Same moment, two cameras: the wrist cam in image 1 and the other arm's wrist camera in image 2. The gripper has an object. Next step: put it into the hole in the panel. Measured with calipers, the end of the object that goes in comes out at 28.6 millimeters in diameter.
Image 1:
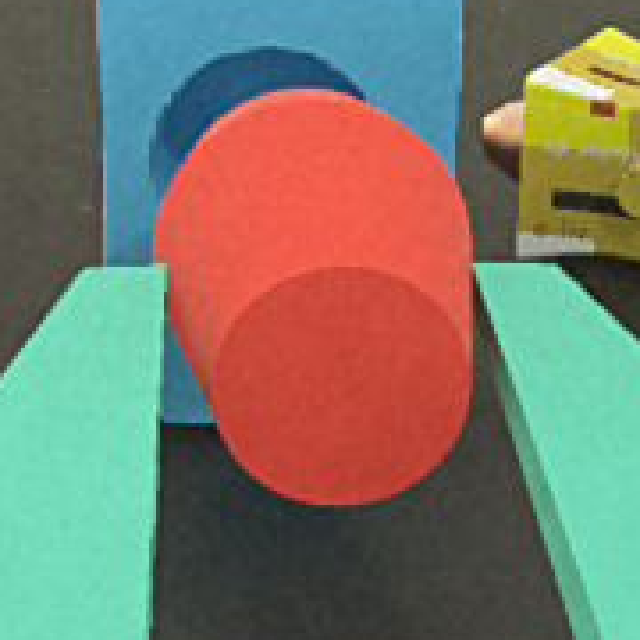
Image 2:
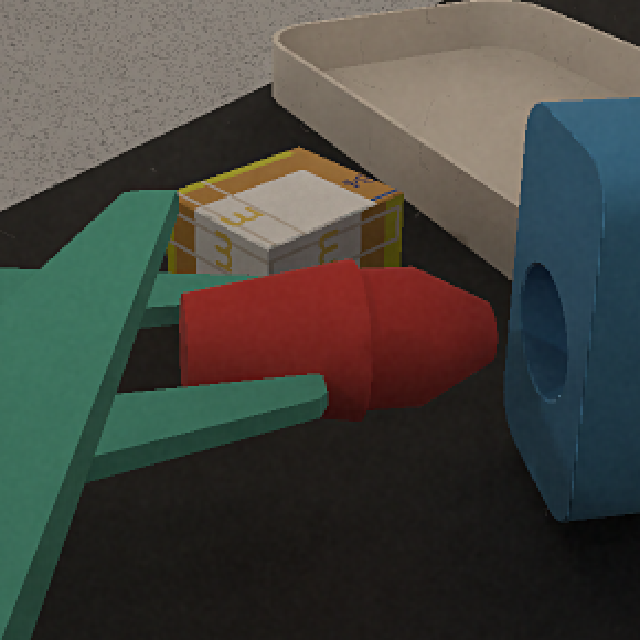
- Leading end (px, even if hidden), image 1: [294, 173]
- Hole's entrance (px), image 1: [267, 161]
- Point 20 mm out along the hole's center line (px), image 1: [272, 217]
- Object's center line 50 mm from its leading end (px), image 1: [328, 330]
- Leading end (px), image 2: [486, 331]
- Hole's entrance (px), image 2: [542, 332]
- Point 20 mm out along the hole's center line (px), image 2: [452, 339]
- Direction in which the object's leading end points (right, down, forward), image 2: [0.98, -0.02, 0.22]
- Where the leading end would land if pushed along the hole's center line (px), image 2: [547, 326]
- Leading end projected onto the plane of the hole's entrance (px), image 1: [289, 138]
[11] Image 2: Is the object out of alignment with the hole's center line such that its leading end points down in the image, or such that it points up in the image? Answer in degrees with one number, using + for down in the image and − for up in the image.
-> 1
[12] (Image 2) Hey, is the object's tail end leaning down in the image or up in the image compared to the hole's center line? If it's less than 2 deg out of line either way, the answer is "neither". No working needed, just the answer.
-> neither
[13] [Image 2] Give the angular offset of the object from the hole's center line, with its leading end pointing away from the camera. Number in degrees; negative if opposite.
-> 2
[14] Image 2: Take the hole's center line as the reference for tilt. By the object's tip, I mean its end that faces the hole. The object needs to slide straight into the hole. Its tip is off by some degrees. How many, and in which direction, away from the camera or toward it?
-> 2 degrees, away from the camera.
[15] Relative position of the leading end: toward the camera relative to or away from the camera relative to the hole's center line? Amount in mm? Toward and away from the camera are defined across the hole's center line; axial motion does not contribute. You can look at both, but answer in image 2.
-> Toward, 4.0 mm
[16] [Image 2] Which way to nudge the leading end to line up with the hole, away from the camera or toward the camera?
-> Away
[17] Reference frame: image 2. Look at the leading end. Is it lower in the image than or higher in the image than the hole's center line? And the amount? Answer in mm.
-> Higher, 1.1 mm
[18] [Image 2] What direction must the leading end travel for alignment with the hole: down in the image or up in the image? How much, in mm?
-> Down, 1.1 mm
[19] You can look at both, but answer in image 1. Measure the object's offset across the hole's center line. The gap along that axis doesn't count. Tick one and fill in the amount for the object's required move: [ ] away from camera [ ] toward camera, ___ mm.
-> Away from camera, 2.8 mm
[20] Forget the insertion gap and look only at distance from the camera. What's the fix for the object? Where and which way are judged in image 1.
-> Move it away from the camera.
